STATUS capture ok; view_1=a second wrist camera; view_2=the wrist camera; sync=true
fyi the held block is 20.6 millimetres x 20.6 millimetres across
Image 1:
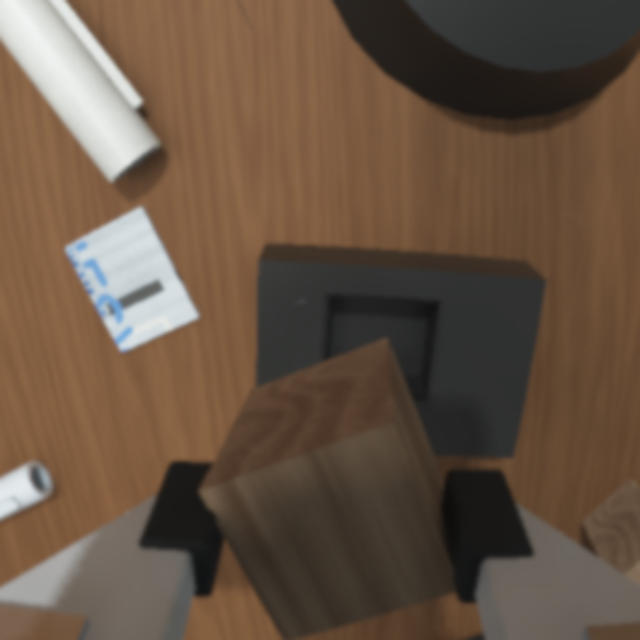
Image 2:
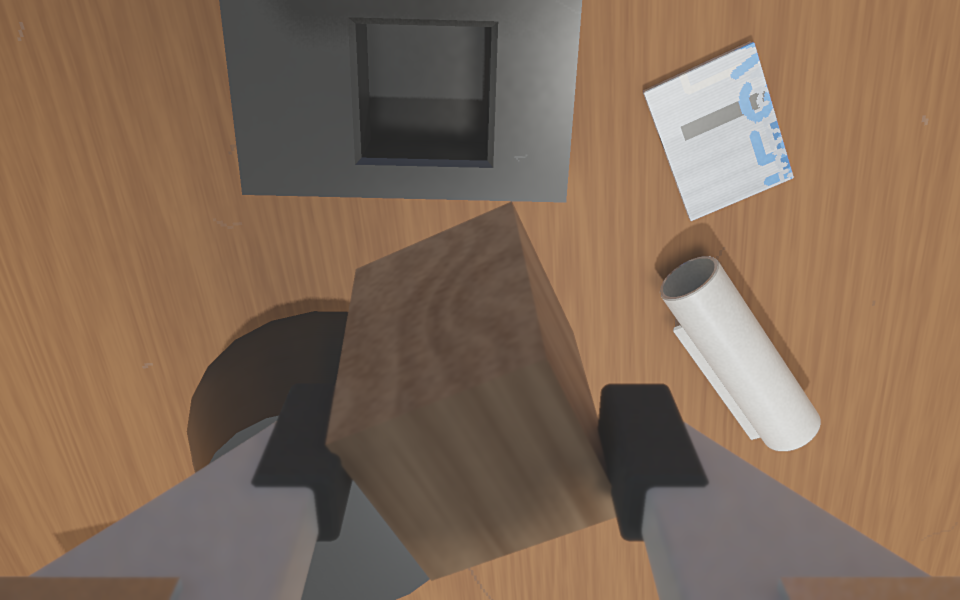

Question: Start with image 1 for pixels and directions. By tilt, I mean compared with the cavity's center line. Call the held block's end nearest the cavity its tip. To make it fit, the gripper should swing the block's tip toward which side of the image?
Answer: Left

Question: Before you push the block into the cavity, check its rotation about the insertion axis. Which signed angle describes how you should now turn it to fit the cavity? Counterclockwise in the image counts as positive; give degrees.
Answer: -25.9°

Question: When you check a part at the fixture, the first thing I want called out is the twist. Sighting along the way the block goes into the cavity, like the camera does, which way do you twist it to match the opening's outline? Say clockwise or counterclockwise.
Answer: clockwise

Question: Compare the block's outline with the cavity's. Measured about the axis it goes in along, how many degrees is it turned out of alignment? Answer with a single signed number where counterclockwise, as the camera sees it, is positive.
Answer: +25.9 degrees

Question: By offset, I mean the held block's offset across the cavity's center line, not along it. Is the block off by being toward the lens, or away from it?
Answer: Toward the lens, 14.9 mm.

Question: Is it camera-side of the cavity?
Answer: Yes.

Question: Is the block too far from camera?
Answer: No

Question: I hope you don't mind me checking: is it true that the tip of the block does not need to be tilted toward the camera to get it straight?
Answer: No

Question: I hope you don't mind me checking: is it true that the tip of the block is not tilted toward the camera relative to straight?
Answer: Yes

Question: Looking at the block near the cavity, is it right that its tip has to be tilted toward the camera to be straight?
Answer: Yes

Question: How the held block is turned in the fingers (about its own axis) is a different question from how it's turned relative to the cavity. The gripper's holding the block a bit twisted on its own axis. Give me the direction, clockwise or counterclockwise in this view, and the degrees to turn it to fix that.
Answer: Clockwise, 24.3°

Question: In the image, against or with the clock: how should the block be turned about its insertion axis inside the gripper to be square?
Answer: with the clock

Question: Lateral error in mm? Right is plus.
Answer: -7.3 mm

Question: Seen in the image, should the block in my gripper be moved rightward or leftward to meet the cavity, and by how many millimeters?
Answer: Rightward, 7.3 mm
